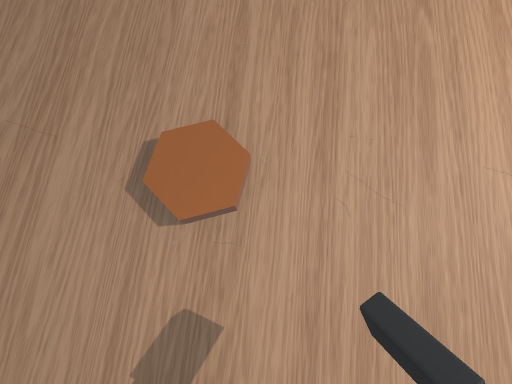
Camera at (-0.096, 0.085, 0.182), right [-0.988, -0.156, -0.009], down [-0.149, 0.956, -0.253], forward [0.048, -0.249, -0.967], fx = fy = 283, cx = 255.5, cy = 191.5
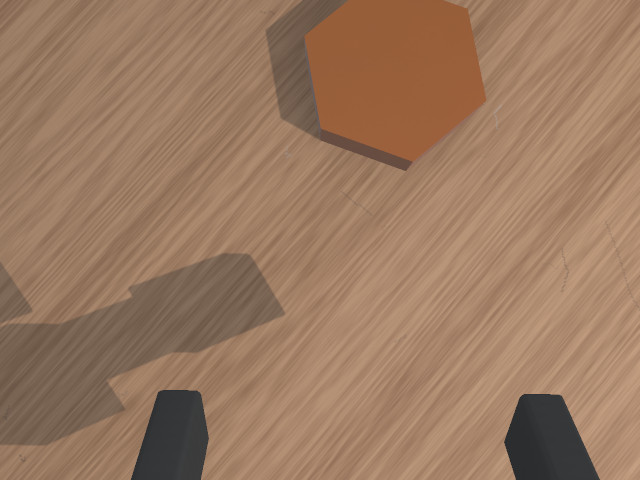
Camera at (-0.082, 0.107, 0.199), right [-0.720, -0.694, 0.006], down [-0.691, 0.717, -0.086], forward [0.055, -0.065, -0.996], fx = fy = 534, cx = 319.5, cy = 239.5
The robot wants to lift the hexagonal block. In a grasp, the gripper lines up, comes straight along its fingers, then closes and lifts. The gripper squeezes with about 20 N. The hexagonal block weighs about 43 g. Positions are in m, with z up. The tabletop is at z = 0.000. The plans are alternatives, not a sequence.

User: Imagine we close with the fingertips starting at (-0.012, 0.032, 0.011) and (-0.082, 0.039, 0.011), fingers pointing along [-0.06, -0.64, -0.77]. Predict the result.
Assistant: It's held firmly, and lifts cleanly.

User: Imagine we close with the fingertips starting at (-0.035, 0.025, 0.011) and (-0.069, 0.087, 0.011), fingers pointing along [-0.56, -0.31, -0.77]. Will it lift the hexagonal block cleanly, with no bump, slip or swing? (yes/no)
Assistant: no

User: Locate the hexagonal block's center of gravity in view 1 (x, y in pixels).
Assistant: (199, 171)

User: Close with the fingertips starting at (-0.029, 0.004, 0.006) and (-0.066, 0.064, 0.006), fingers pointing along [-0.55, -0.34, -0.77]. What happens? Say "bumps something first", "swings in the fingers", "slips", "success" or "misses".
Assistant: bumps something first

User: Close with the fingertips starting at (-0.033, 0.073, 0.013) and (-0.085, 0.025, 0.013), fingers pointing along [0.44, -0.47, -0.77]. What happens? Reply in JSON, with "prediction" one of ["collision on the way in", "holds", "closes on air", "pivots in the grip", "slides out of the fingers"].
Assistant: {"prediction": "slides out of the fingers"}

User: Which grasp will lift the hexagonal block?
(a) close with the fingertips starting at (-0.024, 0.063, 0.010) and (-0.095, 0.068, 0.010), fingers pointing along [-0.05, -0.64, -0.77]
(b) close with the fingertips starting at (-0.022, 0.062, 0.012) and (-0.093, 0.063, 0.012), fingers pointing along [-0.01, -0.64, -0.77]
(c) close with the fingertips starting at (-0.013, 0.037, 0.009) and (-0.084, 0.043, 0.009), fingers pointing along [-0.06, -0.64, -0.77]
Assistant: (c)
